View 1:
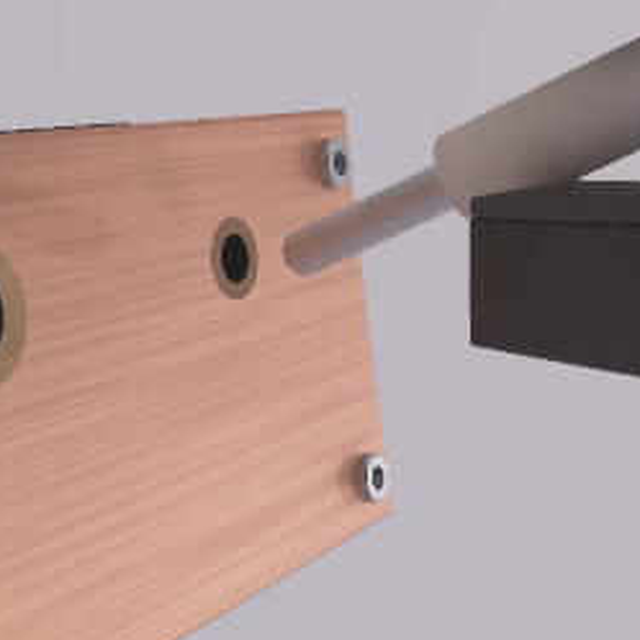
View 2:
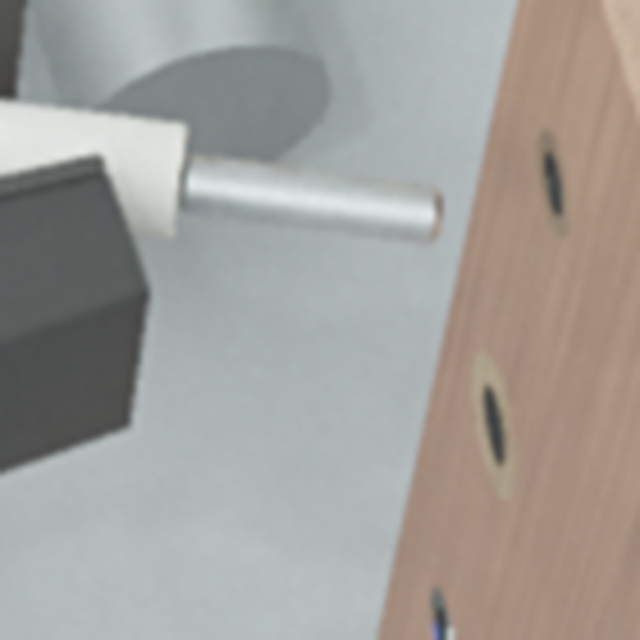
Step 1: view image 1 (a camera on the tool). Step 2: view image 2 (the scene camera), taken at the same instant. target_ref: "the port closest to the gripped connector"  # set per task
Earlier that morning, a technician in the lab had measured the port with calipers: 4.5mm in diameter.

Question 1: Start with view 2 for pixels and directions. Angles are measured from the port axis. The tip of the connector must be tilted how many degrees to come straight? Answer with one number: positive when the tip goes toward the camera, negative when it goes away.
-10°
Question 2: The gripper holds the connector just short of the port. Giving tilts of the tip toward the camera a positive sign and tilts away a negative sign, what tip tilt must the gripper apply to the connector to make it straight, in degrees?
-10°
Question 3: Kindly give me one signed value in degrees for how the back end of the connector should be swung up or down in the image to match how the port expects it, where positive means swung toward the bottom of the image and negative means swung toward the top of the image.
+16°
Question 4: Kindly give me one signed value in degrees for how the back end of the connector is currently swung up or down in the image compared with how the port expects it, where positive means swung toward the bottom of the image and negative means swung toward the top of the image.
-16°
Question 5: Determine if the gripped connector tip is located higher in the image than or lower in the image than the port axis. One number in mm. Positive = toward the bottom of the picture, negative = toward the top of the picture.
1
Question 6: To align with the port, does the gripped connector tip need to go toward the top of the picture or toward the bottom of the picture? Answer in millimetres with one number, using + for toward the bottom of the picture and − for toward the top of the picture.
-1
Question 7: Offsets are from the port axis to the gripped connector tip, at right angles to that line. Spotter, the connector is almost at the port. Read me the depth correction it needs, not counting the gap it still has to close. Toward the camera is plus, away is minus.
+2 mm
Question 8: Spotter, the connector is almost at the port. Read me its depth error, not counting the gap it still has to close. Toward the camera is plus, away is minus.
-2 mm
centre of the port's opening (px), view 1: (234, 258)
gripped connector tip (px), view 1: (293, 258)
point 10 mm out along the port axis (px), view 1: (328, 253)
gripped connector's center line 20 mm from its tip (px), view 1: (482, 168)
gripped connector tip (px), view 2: (441, 216)
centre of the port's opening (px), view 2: (553, 183)
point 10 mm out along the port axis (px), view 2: (411, 204)
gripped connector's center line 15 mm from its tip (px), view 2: (222, 188)
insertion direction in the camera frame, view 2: [0.98, -0.12, 0.14]
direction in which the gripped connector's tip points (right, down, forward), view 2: [0.99, 0.12, -0.08]
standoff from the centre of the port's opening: 8 mm
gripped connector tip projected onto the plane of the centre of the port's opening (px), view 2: (550, 200)
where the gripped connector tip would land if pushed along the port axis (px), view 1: (221, 262)
